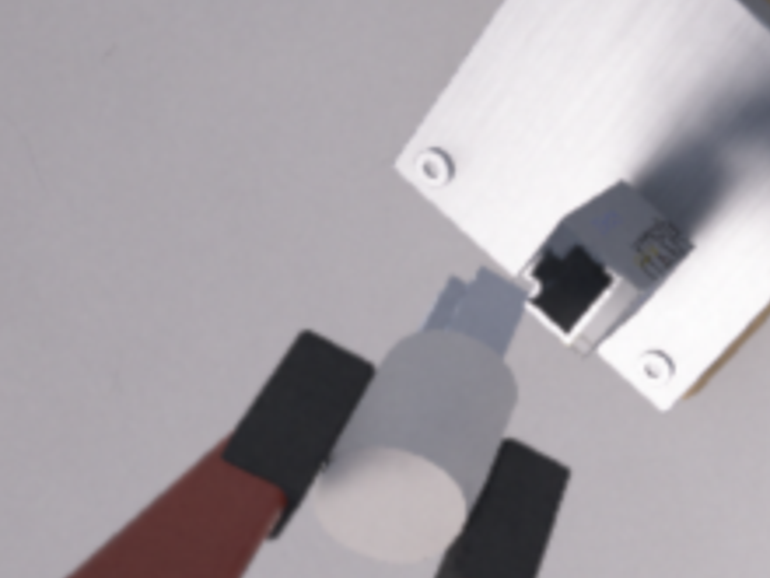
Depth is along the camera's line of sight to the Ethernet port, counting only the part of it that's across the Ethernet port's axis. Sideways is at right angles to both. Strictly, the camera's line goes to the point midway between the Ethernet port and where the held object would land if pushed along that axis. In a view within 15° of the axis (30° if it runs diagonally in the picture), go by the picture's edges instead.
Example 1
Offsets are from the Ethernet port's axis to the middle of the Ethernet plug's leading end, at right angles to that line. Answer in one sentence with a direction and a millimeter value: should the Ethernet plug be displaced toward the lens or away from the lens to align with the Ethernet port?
It should be displaced 4 mm toward the lens.
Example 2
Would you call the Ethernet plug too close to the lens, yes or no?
No
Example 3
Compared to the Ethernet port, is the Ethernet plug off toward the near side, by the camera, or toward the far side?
Toward the far side, 4 mm.
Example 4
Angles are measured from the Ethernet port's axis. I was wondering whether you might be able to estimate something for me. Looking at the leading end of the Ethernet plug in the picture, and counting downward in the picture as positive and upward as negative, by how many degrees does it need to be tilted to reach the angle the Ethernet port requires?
+18°
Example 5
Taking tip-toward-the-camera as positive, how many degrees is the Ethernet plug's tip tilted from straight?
-4 degrees
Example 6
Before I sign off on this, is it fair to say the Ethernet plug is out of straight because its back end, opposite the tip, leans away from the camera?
No
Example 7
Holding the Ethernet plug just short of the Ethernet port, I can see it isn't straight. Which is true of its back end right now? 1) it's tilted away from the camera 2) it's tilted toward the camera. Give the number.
2
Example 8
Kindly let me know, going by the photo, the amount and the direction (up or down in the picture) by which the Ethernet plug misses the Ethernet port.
Up, 4 mm
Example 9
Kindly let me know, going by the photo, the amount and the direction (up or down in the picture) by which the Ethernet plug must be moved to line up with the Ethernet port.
Down, 4 mm
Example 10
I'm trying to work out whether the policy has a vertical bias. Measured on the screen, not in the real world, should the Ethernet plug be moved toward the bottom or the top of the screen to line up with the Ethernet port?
Bottom
